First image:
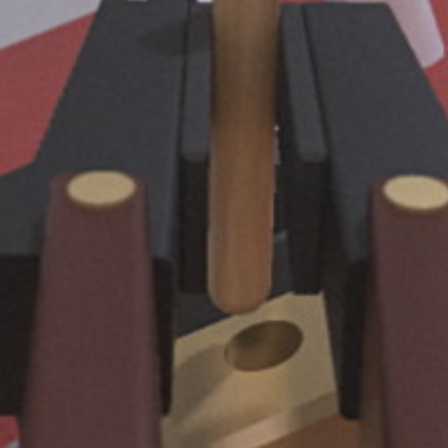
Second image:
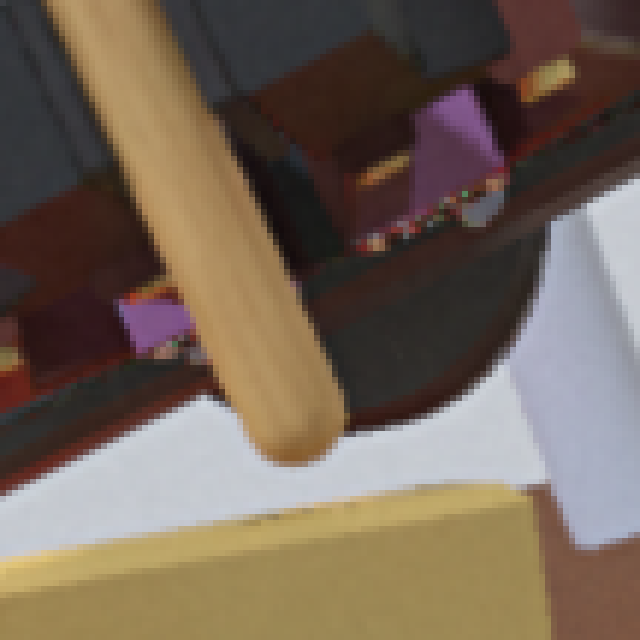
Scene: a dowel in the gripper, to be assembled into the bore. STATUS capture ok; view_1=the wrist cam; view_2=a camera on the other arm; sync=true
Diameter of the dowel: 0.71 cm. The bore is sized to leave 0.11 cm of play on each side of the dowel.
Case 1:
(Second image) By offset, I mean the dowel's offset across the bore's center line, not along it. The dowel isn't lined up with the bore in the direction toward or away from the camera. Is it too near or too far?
Too near

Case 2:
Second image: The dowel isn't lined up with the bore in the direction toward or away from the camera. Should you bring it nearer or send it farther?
Farther

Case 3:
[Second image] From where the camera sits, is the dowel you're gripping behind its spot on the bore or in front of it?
In front

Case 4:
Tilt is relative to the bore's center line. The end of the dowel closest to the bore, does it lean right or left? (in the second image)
It leans right.

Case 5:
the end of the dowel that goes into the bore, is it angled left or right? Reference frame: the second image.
right

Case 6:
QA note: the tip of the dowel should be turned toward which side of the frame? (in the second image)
Left

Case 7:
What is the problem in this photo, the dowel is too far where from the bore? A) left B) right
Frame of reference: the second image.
B

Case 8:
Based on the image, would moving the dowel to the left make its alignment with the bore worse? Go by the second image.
No

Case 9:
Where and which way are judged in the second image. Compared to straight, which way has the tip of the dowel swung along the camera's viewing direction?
Toward the camera
